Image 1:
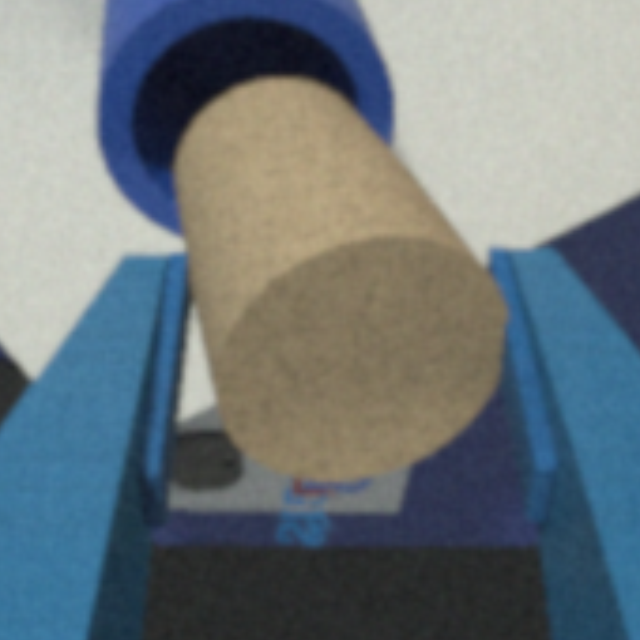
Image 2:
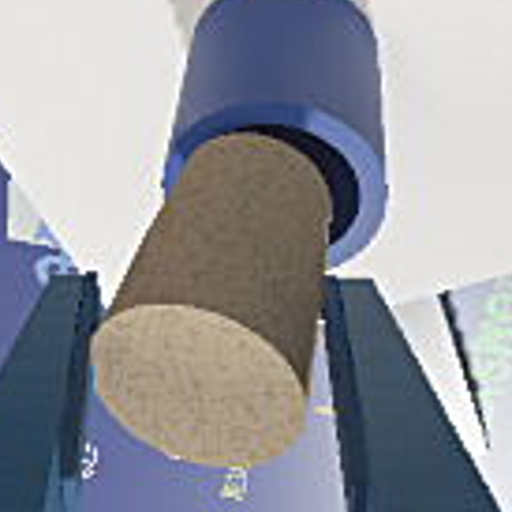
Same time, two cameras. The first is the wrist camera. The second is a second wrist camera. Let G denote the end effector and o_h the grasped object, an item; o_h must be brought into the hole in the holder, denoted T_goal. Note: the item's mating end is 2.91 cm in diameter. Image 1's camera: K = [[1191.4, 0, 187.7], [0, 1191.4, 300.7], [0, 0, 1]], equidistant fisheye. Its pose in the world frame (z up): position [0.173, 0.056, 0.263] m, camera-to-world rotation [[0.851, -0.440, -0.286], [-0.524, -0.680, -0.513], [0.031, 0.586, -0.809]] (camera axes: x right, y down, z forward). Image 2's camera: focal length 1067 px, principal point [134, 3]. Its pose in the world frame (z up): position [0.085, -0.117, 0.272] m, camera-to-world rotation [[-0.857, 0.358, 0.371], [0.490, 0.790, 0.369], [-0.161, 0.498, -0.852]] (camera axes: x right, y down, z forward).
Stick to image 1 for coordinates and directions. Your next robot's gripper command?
Swing the item's back end 8° to the left, pivoting on its leading end. Shift the item 2.3 mm to the left and 4.4 mm toward the viewer. Then push it straight in.
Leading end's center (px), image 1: [273, 169]
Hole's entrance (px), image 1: [246, 123]
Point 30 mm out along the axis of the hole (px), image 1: [266, 250]
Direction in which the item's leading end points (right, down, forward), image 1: [-0.17, -0.57, 0.81]
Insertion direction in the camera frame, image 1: [-0.03, -0.59, 0.81]
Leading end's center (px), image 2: [254, 195]
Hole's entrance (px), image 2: [272, 194]
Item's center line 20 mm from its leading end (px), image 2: [228, 279]
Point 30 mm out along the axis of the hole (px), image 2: [262, 325]
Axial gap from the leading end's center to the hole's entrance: 5.5 mm
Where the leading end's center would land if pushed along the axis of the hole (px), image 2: [256, 174]
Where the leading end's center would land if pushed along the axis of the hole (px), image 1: [269, 149]
